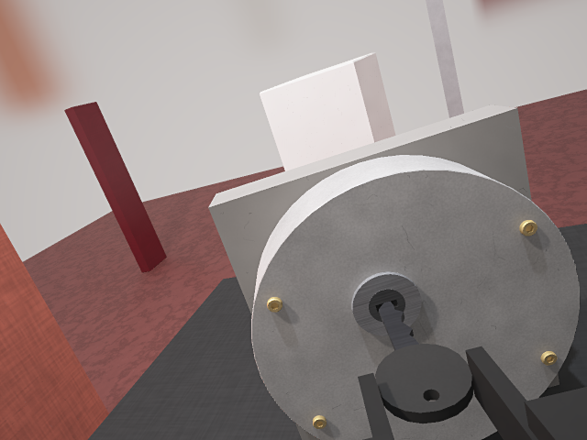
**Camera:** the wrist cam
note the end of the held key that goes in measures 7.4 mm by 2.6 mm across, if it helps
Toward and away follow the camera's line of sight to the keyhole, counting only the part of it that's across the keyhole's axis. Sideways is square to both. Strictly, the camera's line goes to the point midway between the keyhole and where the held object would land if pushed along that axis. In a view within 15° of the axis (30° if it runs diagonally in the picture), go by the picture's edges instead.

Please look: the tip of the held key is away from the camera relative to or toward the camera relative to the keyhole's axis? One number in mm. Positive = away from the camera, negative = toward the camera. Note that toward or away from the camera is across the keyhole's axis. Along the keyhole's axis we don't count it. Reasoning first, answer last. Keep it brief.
Tip at (387,305), keyhole at (386,305)
Gap along the axis ≈ 5.5 mm
Pushed straight in, it lands at (384,297)
Its miss has a component of 8.8 px toward the camera
Scale that way ≈ 2.43 px/mm
Offset = 8.8 / 2.43 = 3.6 mm
Final answer: -3.6
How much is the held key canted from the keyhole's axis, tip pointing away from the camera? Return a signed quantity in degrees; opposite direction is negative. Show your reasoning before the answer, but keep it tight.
If it were straight, the held key would be seen about 32° from end-on
It's seen about 35° from end-on
Its tail end leans 35 - 32 = 3° away from the camera, so its tip points toward the camera
Final answer: -3
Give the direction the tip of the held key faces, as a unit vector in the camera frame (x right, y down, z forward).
[-0.05, -0.35, 0.93]
